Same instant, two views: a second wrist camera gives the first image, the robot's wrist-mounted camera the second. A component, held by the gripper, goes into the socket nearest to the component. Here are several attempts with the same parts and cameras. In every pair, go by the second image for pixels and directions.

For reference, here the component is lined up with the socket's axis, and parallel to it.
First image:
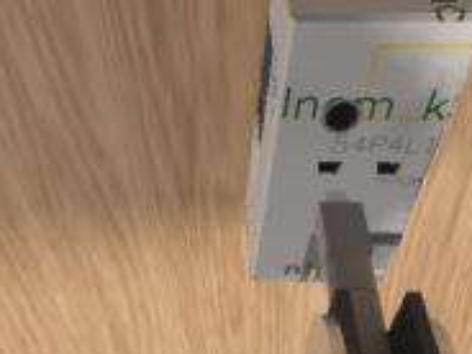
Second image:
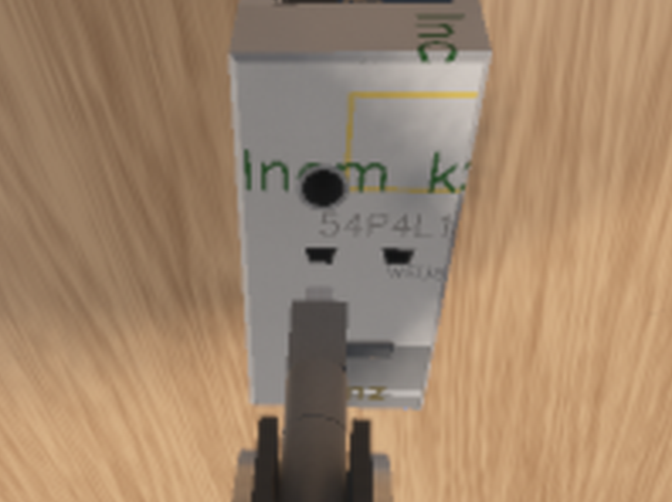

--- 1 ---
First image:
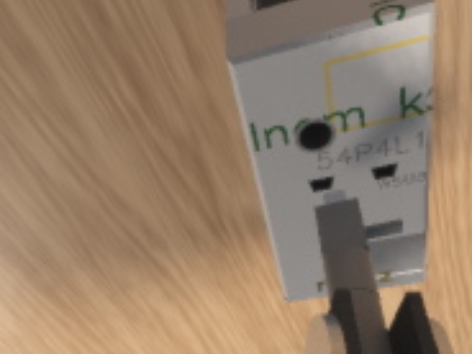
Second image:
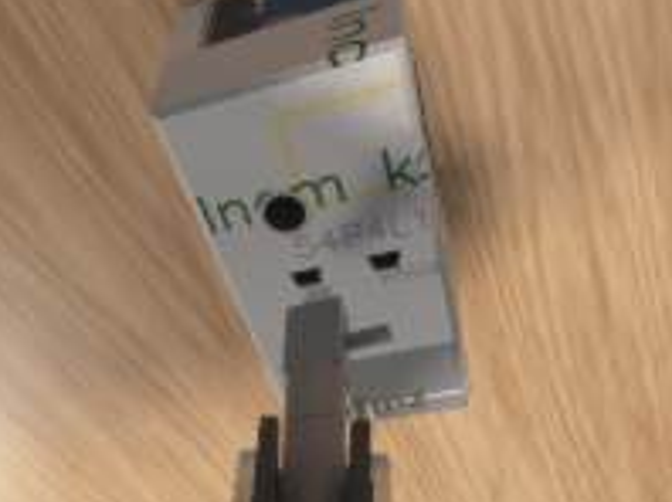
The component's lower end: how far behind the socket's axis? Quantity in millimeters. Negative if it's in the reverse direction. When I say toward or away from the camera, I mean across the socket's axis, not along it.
-0.5
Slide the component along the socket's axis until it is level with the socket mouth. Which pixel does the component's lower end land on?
(320, 275)

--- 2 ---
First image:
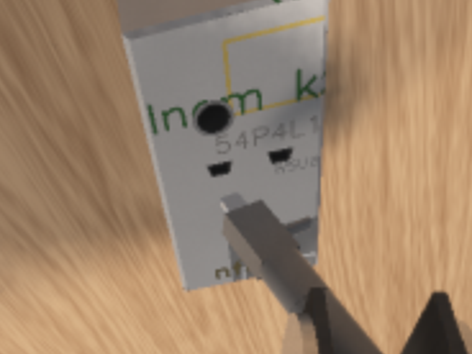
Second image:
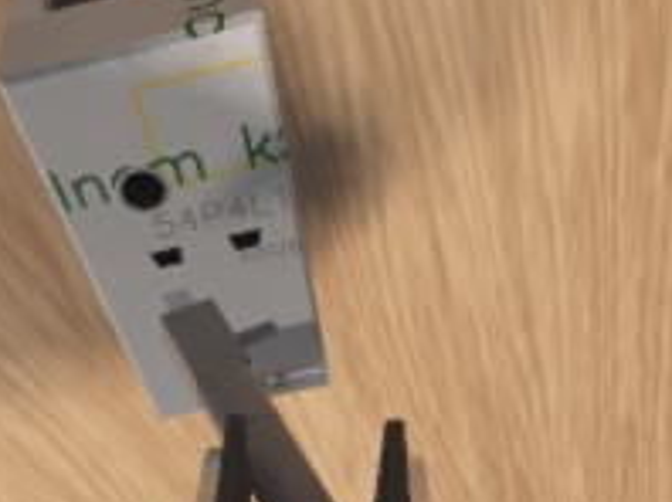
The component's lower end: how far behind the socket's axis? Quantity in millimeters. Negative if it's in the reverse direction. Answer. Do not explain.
1.9
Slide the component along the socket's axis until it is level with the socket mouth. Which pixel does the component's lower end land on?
(172, 267)

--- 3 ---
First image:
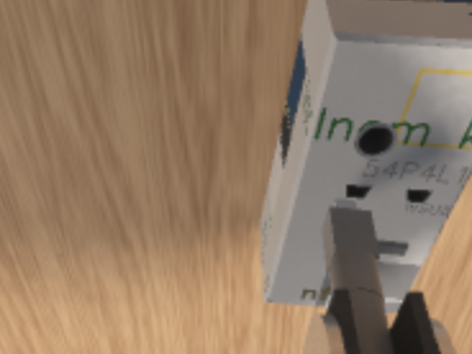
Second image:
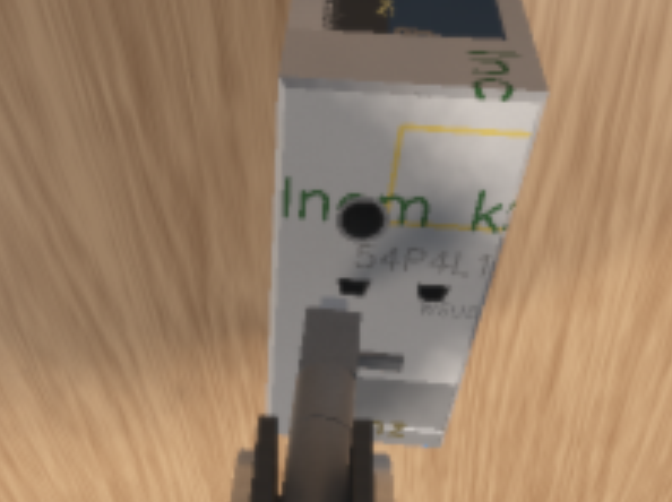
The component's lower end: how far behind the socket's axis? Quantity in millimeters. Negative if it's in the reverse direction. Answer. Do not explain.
0.9
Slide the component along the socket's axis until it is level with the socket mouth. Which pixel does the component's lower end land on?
(334, 291)

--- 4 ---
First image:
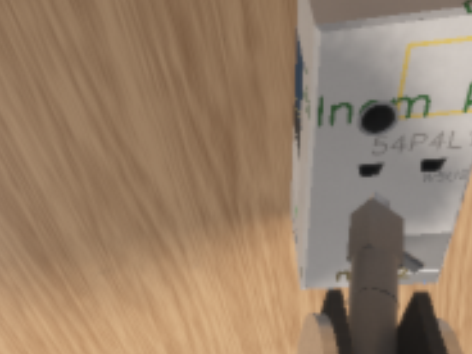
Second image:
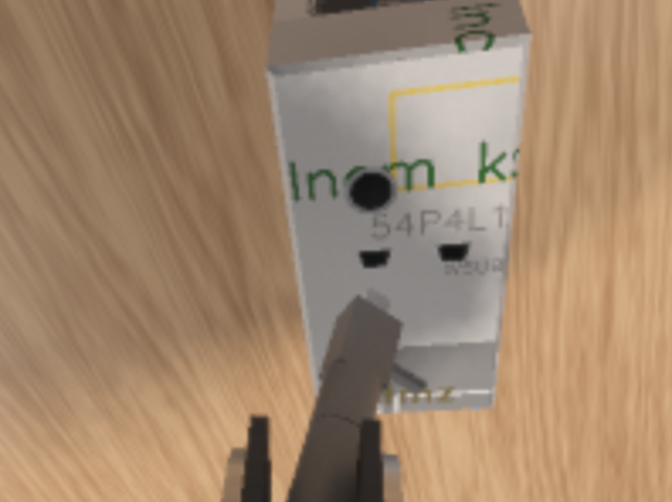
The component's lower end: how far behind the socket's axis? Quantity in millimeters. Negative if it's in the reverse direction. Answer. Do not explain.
0.1
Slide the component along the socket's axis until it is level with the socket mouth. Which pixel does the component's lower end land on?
(374, 259)
